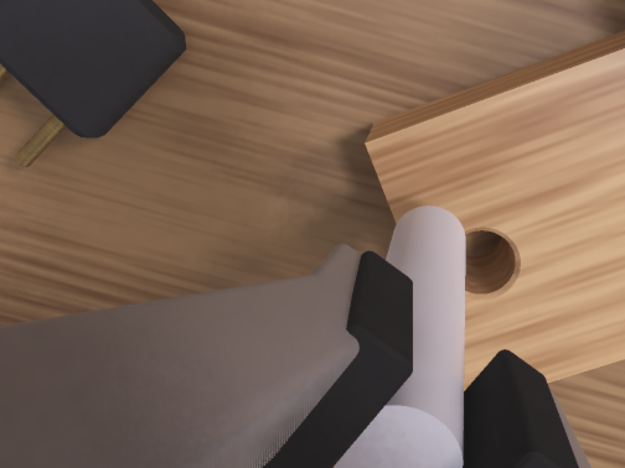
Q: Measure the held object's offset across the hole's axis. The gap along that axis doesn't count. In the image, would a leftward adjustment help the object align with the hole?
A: No
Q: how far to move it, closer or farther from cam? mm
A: farther, 12 mm
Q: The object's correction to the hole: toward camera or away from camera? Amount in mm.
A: Away from camera, 12 mm.
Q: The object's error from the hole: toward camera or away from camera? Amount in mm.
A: Toward camera, 12 mm.
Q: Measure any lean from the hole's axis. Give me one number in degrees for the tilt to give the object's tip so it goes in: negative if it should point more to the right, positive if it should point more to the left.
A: +4°
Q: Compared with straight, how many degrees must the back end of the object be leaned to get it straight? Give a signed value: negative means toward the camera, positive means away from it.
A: -3°
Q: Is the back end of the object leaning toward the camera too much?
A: No
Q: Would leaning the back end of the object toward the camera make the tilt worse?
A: No
